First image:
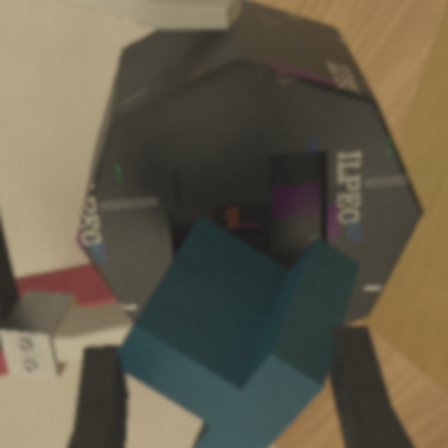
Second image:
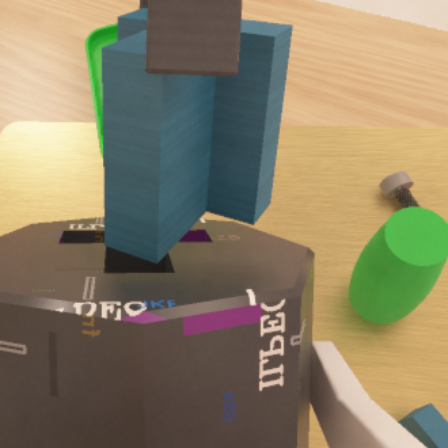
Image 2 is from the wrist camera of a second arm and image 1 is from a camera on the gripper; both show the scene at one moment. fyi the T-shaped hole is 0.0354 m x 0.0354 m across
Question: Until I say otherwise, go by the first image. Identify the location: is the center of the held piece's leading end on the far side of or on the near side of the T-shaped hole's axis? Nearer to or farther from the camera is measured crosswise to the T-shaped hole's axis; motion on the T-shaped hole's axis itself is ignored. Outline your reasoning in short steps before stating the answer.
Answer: The first image: leading end at (253, 274), T-shaped hole at (248, 229)
The second image: leading end at (169, 216), T-shaped hole at (136, 248)
Let g be the gap along the axis, d the offset away from the first image's camera, and s the offset to the right in the first image
s ≈ -0.4 mm
In the first image it looks 9.9 mm out along the axis: 0.5 g + 0.87 d = 9.9
In the second image it looks 7.0 mm out along the axis: 0.97 g + 0.03 d + 0.26 s = 7.0
Solving: g = 7.1 mm, d = 7.3 mm
Final answer: far side
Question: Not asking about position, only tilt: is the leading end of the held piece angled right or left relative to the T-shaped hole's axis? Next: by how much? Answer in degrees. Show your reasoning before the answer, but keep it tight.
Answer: Leading end at (253, 274)
30 mm back along its center line: (214, 357)
If it were straight, that would be at (265, 358)
The difference has a component of 50.6 px left
At about 5.19 px/mm, that's 50.6 / 5.19 = 9.7 mm
Its rear end leans asin(9.7 / 30) = 19° that way, so its leading end points right
Final answer: right, 19 degrees
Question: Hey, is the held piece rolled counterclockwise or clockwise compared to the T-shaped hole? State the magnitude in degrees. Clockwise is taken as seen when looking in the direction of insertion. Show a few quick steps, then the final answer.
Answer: Across its leading end, its midline runs from (188, 234) to (318, 314)
Matched to the T-shaped hole, that would run from (181, 266) to (330, 281)
So it's rolled about 32° clockwise
Final answer: clockwise, 32 degrees
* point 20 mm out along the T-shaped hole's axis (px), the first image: (255, 277)
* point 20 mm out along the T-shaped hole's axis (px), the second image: (135, 158)
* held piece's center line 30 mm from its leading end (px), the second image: (175, 84)
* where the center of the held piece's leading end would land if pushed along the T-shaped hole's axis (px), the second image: (169, 248)
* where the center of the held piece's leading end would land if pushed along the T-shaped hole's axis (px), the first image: (251, 257)
